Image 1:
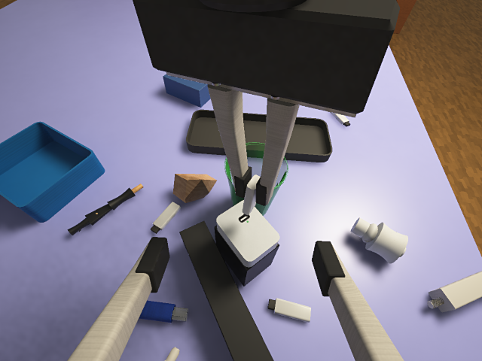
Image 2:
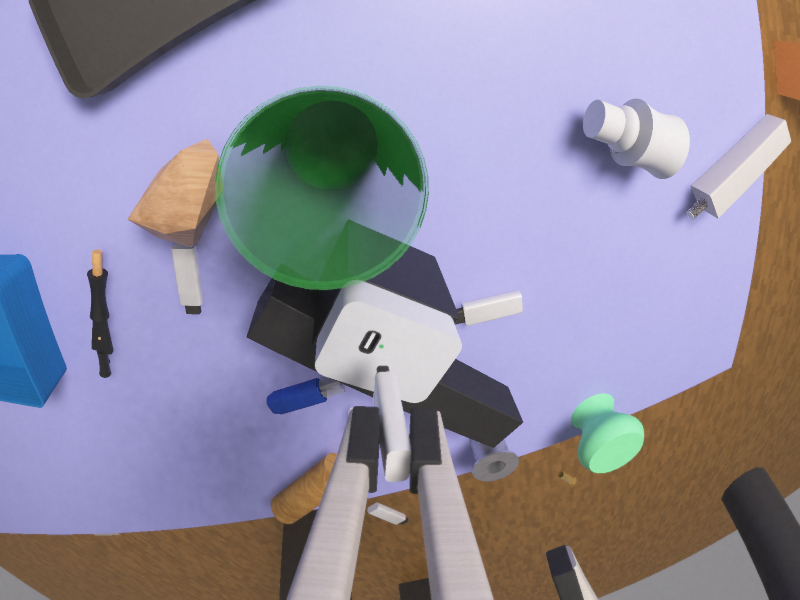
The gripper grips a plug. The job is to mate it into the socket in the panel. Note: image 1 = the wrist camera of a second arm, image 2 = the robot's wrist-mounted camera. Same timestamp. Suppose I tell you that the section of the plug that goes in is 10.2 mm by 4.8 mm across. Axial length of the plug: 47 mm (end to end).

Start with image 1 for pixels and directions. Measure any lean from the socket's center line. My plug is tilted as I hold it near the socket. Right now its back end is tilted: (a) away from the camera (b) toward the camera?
a
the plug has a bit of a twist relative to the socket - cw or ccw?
ccw
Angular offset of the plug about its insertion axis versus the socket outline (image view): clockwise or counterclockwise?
counterclockwise
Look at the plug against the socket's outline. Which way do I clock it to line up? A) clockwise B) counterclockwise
A
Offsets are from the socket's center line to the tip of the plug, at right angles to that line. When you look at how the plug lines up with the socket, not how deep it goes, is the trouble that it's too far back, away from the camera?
No
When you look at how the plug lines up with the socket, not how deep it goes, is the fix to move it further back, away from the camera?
Yes
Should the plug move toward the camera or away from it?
away
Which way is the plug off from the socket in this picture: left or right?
right
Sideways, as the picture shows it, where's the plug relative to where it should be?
Too far right
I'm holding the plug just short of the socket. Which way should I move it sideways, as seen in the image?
Left.
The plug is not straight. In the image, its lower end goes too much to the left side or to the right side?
left
